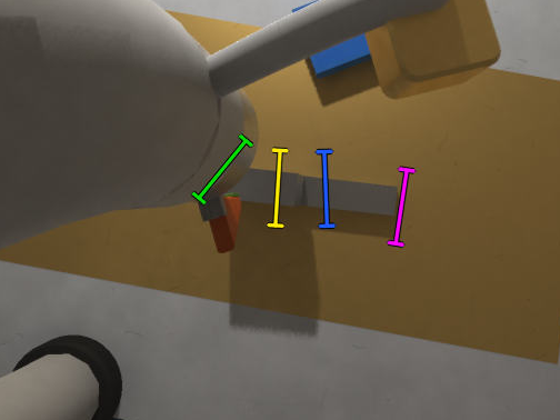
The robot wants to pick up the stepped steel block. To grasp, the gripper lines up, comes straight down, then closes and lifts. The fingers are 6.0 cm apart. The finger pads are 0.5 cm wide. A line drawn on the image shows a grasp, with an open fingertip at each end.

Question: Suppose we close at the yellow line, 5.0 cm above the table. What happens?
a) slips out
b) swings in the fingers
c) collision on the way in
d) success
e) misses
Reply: d
